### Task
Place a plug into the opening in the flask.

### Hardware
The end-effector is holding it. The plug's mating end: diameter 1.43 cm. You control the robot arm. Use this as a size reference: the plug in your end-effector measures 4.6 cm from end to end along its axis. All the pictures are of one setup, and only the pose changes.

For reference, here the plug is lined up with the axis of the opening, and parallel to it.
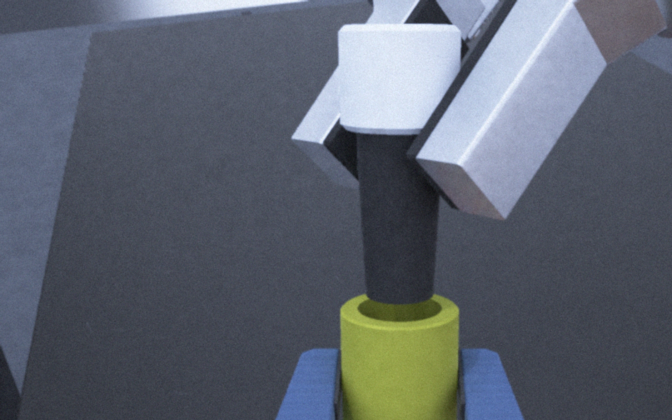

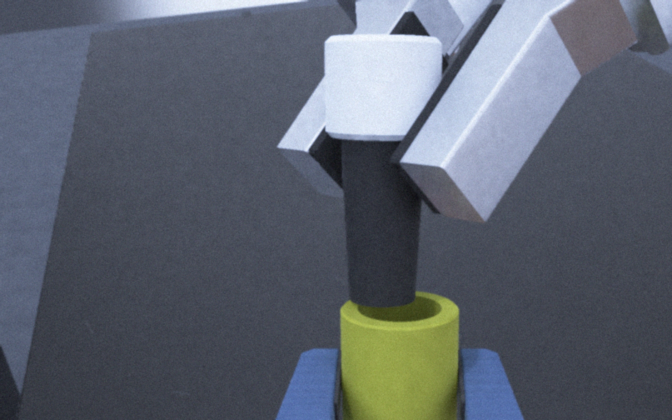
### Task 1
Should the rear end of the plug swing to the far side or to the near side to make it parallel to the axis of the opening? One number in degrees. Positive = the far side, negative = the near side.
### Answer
-2.5
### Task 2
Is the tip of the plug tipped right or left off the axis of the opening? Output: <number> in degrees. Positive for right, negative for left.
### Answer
-0.6
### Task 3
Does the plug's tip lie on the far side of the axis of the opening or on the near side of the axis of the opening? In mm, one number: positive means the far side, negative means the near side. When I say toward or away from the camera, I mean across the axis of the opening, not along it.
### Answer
3
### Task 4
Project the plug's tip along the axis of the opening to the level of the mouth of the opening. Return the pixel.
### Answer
(382, 302)

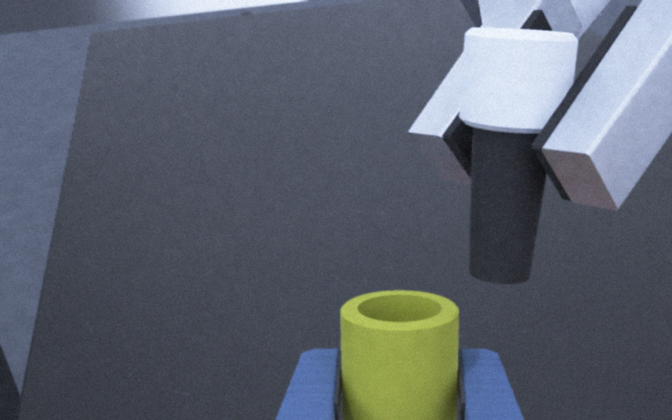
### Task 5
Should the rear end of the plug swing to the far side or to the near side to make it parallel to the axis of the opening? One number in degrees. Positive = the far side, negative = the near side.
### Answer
3.3
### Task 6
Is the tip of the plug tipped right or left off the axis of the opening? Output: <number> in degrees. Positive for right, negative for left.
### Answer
-3.0
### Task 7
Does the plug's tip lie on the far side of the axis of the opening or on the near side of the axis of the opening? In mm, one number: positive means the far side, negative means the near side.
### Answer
16
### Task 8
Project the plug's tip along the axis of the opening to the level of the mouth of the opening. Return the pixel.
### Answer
(498, 283)

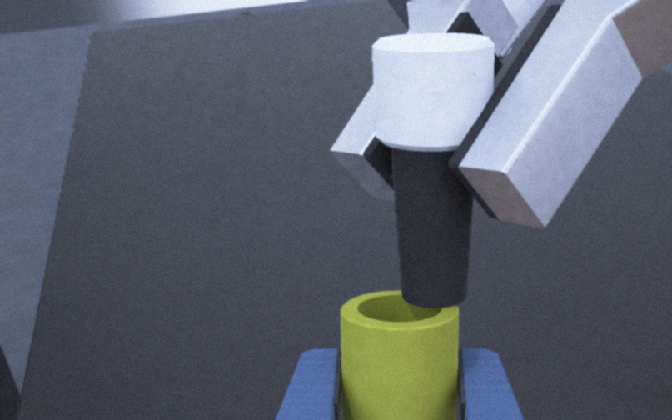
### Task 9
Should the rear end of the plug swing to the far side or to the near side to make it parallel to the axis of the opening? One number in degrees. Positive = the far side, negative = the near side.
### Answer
6.1
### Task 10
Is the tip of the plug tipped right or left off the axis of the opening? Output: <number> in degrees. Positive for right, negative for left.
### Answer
0.9
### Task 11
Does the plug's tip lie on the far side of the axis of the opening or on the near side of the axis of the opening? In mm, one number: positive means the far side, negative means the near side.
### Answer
5
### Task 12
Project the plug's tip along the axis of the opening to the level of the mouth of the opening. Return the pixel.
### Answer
(434, 298)

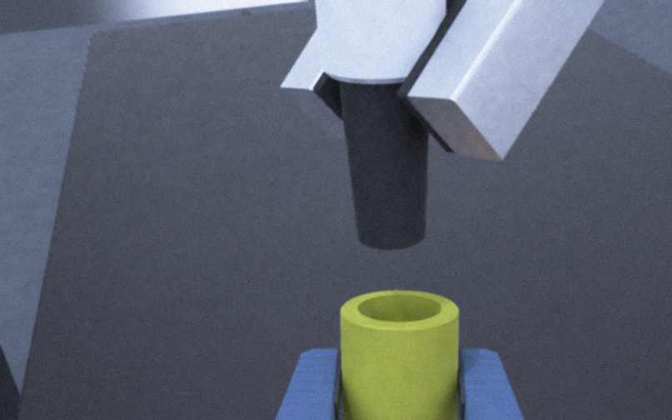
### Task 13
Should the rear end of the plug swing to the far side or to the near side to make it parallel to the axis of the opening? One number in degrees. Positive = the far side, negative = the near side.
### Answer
11.6
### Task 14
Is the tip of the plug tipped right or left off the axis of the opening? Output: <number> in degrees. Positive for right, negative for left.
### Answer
2.2
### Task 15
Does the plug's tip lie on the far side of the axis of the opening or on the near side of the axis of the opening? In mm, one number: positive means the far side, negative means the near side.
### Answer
1
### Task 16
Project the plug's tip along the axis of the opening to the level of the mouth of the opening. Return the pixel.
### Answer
(391, 305)

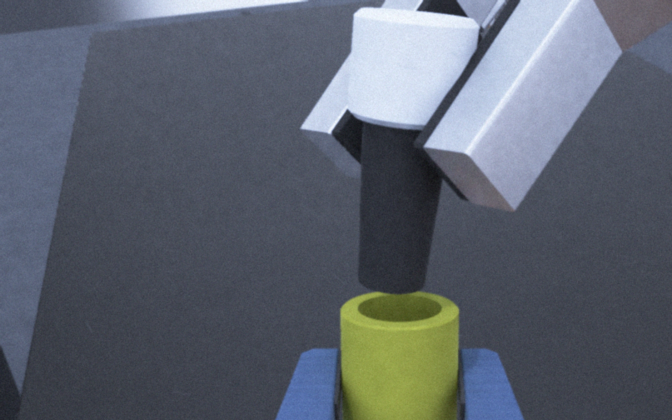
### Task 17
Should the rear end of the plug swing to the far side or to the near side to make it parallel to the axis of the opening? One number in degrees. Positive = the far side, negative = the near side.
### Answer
5.1
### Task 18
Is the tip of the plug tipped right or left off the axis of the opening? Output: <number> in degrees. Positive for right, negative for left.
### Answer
-5.3
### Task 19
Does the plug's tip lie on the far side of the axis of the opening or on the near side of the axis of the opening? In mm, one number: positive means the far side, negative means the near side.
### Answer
1
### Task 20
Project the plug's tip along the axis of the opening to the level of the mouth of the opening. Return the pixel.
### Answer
(391, 305)

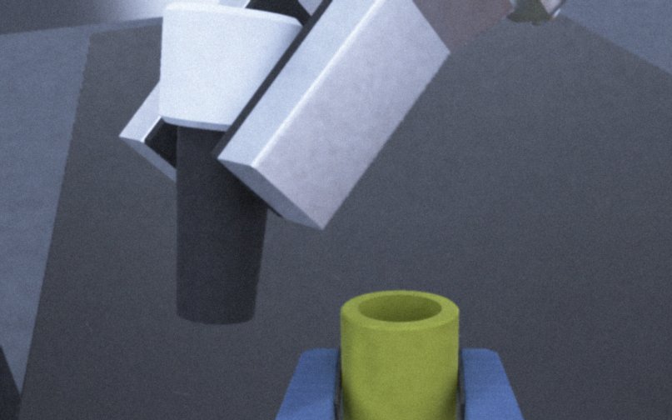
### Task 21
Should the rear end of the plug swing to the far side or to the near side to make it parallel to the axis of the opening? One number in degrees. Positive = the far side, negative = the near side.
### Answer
-2.6
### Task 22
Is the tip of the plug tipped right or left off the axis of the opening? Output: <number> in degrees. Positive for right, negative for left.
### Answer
-6.5
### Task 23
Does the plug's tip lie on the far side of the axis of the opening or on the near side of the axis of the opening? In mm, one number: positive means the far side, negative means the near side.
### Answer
-12
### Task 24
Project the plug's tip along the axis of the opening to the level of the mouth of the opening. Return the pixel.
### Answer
(217, 339)
